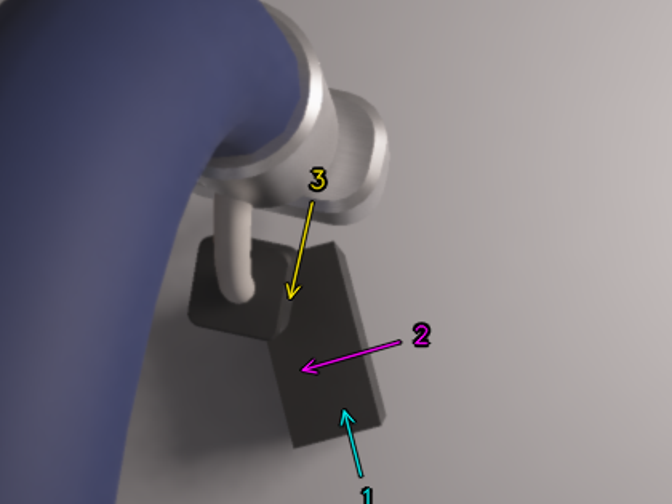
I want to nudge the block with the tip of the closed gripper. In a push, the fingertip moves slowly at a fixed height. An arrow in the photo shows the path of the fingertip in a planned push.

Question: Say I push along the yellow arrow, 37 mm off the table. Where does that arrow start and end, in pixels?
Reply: From (312, 202) to (290, 297)

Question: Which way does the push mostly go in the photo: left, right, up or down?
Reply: down

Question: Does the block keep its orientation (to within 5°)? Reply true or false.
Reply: false
